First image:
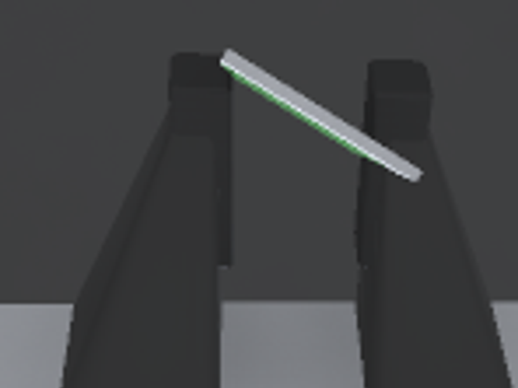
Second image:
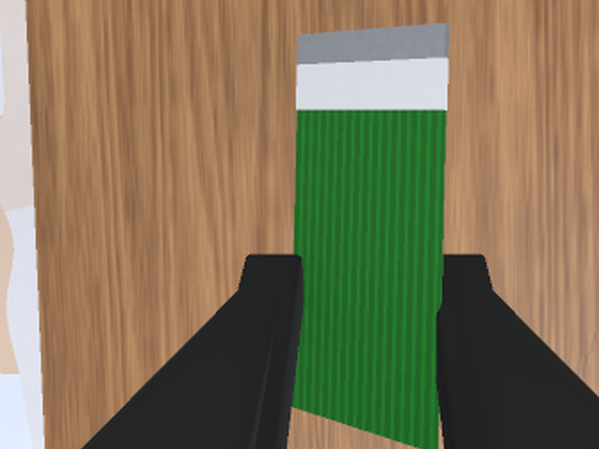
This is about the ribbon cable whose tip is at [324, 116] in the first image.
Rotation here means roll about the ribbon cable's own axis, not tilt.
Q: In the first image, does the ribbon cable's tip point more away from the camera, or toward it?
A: toward
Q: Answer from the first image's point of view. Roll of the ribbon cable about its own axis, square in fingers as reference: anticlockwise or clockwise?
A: clockwise
